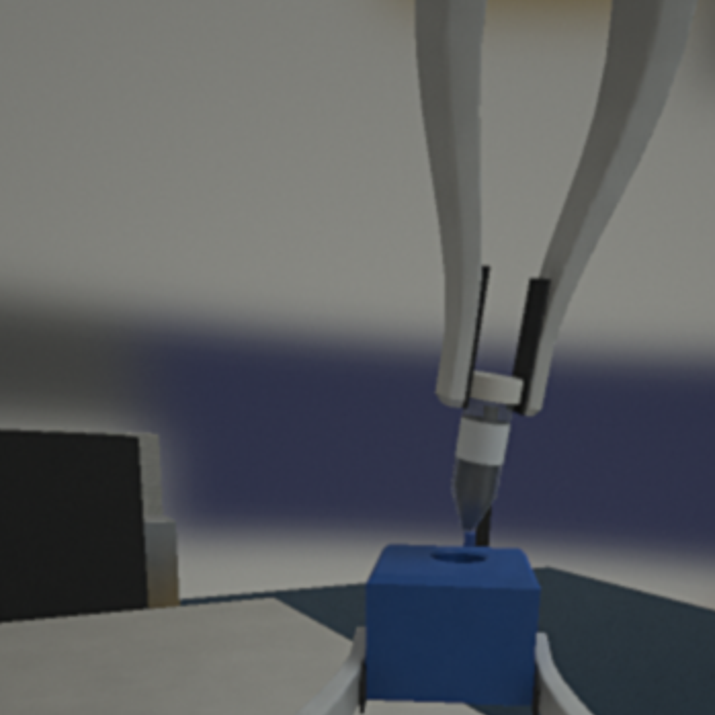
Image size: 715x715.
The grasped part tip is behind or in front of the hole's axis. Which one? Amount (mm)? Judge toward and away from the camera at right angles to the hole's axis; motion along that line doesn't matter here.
Unclear from this view: probably between 10 mm in front and 1 mm behind. A closer look or another angle would help.
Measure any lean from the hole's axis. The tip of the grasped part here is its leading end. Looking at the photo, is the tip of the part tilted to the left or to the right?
To the left.
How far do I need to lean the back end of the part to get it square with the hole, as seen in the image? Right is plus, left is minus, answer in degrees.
-7°
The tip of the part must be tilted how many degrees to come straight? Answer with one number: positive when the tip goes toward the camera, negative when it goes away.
+5°
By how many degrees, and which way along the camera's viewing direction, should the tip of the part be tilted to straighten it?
5° toward the camera
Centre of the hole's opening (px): [459, 556]
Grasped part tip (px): [467, 531]
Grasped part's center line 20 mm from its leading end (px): [479, 460]
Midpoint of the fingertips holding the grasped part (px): [487, 409]
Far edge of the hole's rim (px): [459, 550]
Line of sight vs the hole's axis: 77 degrees
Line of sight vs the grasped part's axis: 74 degrees
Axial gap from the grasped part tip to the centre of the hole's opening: 7 mm
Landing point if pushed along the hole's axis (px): [465, 556]
